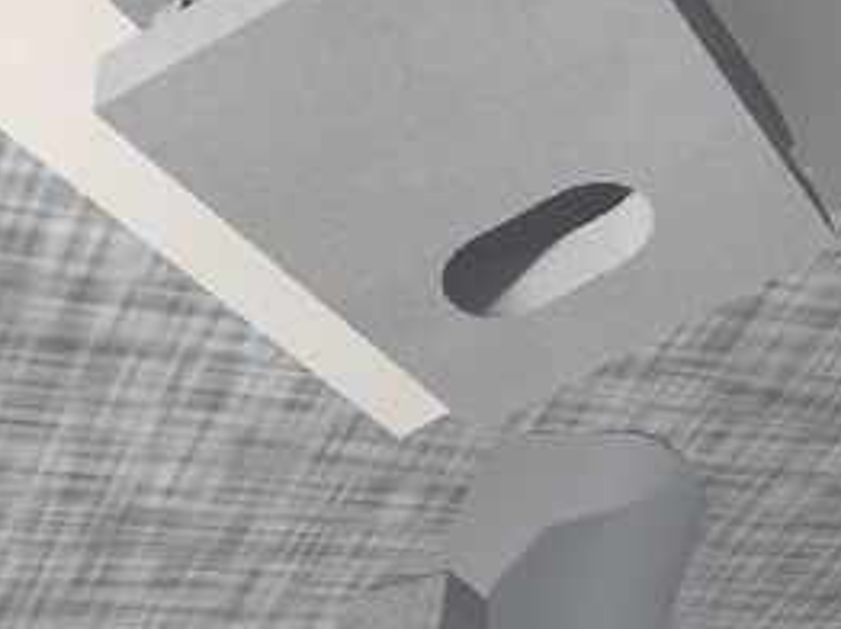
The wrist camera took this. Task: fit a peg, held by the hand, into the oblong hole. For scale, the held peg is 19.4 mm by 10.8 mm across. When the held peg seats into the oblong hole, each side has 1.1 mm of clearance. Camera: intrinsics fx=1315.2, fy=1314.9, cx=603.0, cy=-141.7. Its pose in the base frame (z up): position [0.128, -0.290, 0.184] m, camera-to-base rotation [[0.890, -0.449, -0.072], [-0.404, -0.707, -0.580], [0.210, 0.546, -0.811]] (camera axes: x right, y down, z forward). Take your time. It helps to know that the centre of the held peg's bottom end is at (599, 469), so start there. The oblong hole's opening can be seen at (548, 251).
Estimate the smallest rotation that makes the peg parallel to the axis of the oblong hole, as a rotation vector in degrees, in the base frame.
[18, 27, 0]
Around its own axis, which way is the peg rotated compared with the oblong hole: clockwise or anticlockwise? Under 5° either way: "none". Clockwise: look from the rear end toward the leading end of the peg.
none
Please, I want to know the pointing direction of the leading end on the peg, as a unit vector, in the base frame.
[0.45, -0.30, -0.84]
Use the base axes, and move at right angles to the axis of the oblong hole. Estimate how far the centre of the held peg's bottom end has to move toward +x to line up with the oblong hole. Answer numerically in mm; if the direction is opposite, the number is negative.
-0.5
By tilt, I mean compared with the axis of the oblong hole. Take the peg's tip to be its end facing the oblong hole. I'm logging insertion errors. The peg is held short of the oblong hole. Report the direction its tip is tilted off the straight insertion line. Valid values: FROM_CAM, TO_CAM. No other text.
FROM_CAM
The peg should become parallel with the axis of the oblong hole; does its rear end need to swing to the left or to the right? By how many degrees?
31° right
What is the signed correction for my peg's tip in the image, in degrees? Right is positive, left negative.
-31°
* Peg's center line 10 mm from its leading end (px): (552, 581)
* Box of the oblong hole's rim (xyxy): [441, 182, 653, 317]
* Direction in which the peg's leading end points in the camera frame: [0.35, -0.44, 0.83]
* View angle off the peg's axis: 56°
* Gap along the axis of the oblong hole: 23.1 mm
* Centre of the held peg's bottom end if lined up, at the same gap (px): (598, 477)
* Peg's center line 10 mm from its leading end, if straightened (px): (627, 594)
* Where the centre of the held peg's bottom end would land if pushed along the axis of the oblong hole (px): (548, 243)
